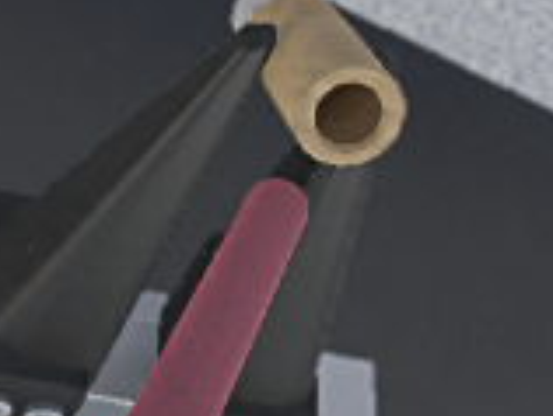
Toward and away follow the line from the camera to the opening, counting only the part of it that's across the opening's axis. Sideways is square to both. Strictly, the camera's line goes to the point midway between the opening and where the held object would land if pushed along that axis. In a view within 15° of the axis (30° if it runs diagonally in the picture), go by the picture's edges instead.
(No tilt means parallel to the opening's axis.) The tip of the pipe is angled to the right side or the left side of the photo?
It is angled to the right side.

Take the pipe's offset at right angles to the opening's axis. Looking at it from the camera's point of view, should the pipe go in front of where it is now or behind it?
front

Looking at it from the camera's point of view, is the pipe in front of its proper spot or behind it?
behind

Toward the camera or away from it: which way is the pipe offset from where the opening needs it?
Away

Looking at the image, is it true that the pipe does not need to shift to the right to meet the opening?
No

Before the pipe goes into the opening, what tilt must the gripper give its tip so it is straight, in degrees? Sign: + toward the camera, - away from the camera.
+14°

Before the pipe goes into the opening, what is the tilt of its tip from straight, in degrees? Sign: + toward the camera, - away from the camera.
-14°

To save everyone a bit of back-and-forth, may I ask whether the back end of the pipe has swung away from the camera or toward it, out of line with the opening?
Toward
